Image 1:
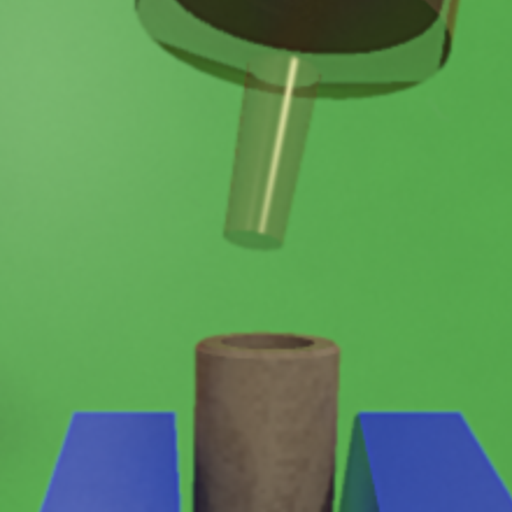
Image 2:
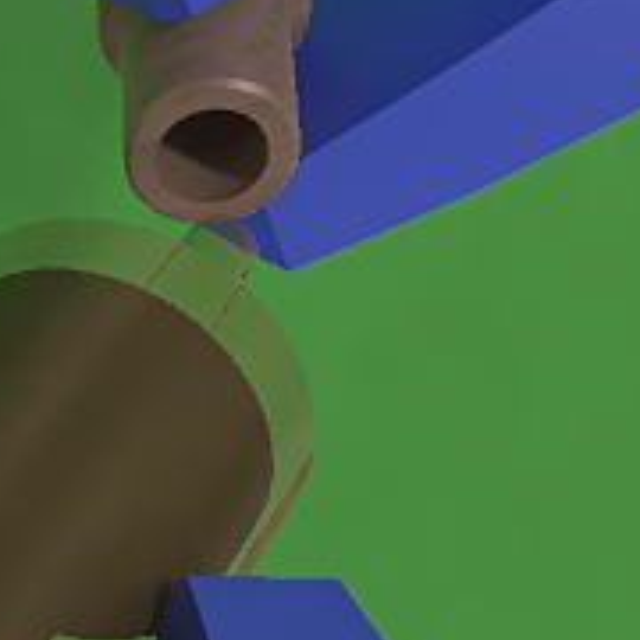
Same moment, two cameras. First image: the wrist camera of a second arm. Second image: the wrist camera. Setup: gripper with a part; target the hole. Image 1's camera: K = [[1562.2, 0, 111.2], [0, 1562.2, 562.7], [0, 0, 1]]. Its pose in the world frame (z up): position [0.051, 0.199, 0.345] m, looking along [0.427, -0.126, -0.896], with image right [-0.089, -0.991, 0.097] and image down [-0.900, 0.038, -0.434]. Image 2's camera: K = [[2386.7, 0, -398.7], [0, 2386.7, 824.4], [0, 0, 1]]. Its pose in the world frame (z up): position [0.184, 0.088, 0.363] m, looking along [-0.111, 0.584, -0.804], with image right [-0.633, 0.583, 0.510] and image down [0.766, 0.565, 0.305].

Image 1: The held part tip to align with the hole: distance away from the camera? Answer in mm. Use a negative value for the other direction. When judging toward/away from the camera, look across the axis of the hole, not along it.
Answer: 0.2
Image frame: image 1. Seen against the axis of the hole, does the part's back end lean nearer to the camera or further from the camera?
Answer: further
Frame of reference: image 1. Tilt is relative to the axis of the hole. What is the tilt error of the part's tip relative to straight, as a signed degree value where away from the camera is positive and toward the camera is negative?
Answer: -23°
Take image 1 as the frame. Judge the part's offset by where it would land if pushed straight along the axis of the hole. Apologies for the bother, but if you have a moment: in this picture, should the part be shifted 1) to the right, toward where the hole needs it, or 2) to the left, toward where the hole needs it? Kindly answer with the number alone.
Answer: 1
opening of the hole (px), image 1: [267, 342]
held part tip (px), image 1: [252, 240]
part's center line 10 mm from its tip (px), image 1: [277, 107]
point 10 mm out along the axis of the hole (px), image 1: [271, 201]
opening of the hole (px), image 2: [211, 157]
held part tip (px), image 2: [224, 245]
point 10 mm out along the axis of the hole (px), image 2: [217, 258]
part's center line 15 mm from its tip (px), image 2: [122, 389]
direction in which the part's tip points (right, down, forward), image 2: [0.52, -0.67, 0.52]
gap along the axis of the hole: 7.3 mm
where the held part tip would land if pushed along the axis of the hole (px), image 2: [219, 172]
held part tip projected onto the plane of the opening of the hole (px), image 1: [250, 342]
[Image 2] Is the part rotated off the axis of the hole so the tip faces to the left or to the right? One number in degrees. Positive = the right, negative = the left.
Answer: 24
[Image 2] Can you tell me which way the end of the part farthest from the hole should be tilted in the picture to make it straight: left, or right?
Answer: Right
